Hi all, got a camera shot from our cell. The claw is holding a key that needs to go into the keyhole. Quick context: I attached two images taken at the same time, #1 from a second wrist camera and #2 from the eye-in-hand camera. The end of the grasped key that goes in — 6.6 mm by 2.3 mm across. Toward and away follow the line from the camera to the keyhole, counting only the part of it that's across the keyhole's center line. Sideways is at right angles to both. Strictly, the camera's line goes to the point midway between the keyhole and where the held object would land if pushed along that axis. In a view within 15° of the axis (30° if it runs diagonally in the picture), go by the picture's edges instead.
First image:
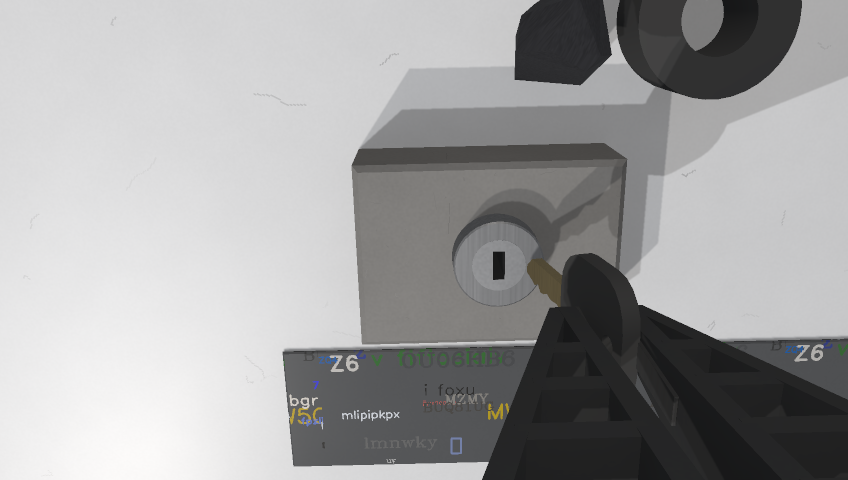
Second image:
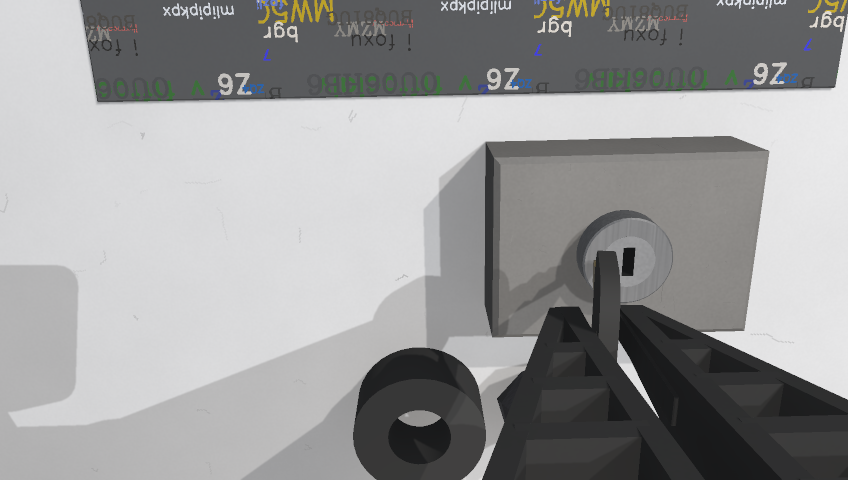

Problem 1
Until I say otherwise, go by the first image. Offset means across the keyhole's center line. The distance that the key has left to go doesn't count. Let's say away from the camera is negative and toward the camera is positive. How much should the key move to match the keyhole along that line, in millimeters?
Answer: +2.8 mm
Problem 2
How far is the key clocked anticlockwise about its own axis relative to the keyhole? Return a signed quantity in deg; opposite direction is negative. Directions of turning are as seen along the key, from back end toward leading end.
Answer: 0.0
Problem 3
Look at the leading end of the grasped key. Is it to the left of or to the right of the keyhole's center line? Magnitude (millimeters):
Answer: Right, 6.9 mm
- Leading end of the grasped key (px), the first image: (531, 267)
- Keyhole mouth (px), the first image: (498, 265)
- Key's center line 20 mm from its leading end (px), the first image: (567, 300)
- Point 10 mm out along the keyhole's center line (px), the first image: (504, 281)
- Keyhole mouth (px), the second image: (628, 261)
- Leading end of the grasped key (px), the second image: (598, 264)
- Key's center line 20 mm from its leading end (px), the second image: (601, 297)
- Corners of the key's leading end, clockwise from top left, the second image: (593, 259), (603, 260), (603, 268), (592, 267)
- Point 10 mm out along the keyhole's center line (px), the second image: (641, 277)
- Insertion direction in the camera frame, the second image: [-0.01, -0.32, 0.95]
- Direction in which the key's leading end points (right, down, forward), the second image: [0.20, -0.32, 0.93]
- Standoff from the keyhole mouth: 1.5 mm
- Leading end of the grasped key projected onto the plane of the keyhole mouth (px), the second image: (596, 261)
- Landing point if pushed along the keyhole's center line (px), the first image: (530, 265)
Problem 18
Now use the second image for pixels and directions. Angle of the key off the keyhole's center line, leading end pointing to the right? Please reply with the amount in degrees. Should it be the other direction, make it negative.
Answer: 12.2
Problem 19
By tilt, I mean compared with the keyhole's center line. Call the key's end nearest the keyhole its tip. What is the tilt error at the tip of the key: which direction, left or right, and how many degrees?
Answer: Right, 12.2°
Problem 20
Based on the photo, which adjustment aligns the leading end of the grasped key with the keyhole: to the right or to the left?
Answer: Right
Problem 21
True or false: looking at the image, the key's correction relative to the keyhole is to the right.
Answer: True
